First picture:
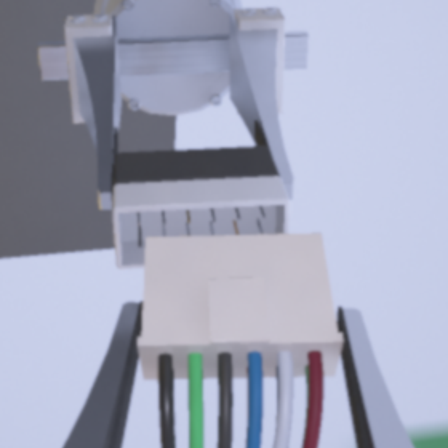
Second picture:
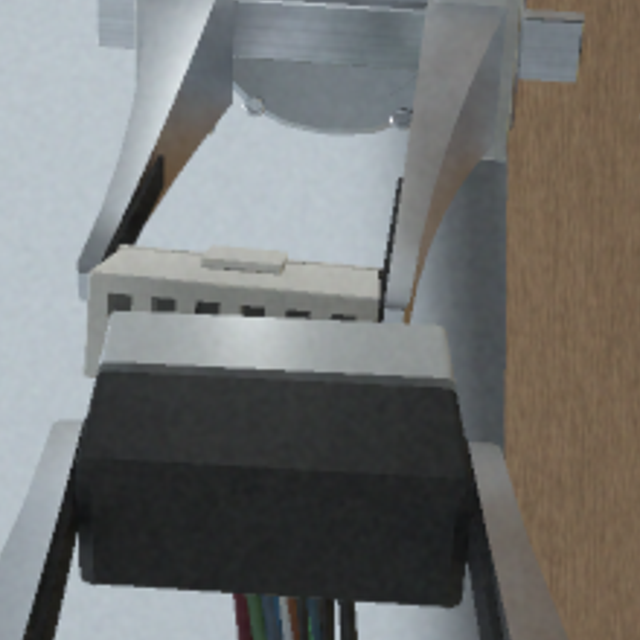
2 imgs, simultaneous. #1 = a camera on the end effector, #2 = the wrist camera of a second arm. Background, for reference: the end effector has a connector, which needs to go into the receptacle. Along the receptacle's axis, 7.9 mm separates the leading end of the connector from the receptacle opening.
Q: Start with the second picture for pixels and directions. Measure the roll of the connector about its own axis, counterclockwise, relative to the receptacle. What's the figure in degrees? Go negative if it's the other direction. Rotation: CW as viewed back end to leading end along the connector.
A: 2

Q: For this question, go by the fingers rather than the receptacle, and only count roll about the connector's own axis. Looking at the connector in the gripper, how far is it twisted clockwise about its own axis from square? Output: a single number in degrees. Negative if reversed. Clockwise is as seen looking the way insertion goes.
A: 1

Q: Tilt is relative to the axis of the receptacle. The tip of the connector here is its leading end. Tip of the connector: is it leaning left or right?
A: Left.

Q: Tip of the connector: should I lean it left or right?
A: Right.

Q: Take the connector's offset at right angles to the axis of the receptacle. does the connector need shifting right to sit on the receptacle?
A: yes

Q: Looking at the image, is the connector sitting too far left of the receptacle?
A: Yes

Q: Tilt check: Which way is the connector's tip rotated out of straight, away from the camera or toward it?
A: The tip is rotated 22° toward the camera.

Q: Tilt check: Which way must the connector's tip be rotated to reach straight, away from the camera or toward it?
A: The tip must be rotated 22° away from the camera.

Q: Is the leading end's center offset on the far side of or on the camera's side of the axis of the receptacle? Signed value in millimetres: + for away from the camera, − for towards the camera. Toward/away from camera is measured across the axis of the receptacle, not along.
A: 0.3
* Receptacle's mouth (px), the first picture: x=202, y=235
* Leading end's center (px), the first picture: x=232, y=253
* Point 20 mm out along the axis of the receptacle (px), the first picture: x=210, y=285
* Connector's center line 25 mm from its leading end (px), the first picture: x=238, y=353
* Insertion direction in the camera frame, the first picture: [-0.05, -0.42, 0.90]
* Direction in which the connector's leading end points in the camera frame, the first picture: [0.00, -0.73, 0.68]
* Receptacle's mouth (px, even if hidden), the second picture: x=274, y=374
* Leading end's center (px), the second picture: x=228, y=338
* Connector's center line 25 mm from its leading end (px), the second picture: x=245, y=306
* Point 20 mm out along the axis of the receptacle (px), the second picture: x=277, y=292
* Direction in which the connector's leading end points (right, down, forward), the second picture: [-0.16, 0.03, -0.99]
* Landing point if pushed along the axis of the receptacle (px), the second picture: x=225, y=372
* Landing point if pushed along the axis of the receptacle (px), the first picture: x=228, y=234

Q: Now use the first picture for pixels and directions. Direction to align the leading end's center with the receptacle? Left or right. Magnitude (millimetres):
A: Left, 6.2 mm

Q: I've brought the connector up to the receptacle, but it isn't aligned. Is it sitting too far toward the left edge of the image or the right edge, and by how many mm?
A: The right edge, 6.2 mm
